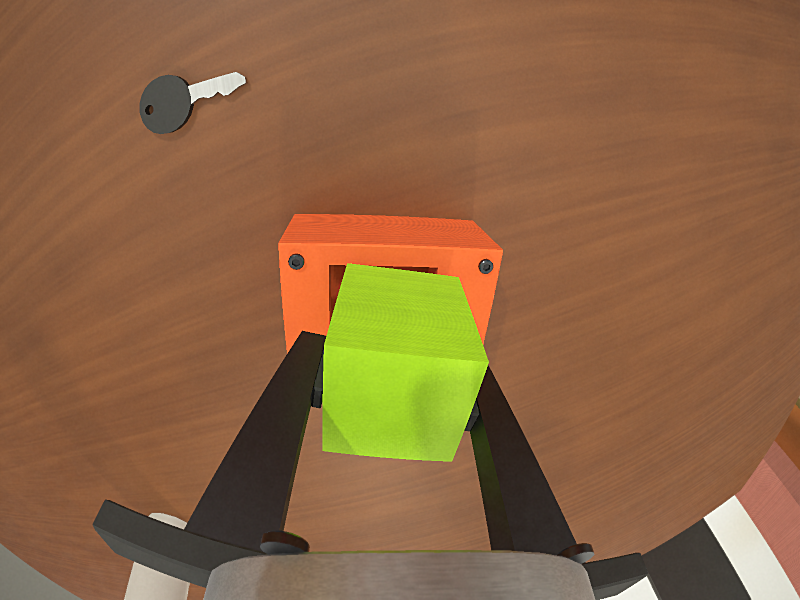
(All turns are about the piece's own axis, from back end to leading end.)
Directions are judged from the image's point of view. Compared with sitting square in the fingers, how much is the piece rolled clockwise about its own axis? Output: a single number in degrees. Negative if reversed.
-5
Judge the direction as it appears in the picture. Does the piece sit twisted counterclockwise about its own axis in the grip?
yes
